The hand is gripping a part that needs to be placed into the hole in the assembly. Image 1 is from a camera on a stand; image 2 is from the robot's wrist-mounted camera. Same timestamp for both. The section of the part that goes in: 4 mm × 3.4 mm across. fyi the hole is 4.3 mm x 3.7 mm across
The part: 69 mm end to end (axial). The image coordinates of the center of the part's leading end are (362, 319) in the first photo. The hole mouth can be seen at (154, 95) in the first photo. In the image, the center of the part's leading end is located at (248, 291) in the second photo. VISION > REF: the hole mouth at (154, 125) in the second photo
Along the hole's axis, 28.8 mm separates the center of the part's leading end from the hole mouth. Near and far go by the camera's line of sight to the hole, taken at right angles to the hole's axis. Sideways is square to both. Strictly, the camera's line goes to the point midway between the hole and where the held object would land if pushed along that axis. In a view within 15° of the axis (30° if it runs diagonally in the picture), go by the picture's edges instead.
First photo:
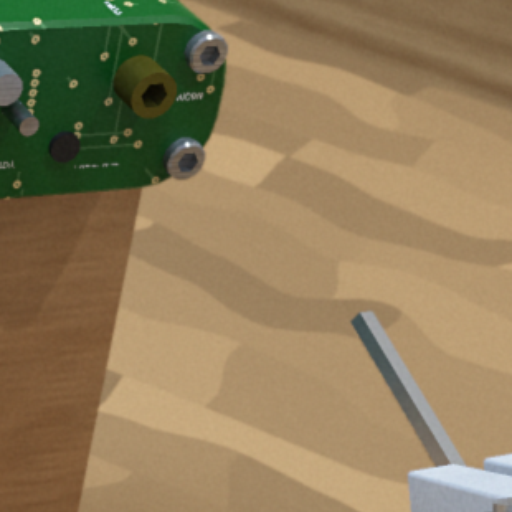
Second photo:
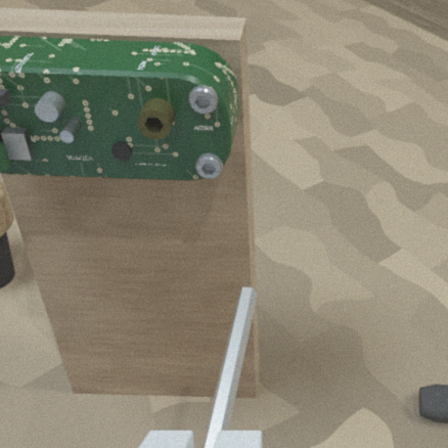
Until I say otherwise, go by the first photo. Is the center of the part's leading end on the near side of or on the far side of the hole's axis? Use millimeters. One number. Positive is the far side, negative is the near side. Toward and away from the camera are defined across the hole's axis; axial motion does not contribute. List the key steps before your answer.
The first photo: tip at (362, 319), hole at (154, 95)
The second photo: tip at (248, 291), hole at (154, 125)
Let g be the gap along the axis, d the offset away from the first photo's camera, and s the offset downward in the first photo
s ≈ 2.8 mm
In the first photo it looks 43.1 mm out along the axis: 0.64 g + 0.77 d = 43.1
In the second photo it looks 30.7 mm across the axis (right is positive): 0.97 d - 0.22 s = 30.7
Solving: g = 28.5 mm, d = 32.3 mm
Answer: +32.3

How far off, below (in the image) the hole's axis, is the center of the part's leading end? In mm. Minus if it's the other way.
+2.8

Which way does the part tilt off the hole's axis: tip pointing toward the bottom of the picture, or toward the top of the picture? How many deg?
Up, 12°
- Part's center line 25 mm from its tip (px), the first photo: (437, 444)
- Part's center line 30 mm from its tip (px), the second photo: (218, 426)
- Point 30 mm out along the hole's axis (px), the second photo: (119, 203)
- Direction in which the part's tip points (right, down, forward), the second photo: [0.10, -0.76, 0.65]
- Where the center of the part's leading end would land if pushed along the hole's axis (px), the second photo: (259, 210)
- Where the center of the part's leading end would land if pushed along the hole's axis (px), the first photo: (260, 222)

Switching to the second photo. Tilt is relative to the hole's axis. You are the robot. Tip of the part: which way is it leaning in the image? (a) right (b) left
a

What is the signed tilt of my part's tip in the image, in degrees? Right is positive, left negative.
2°
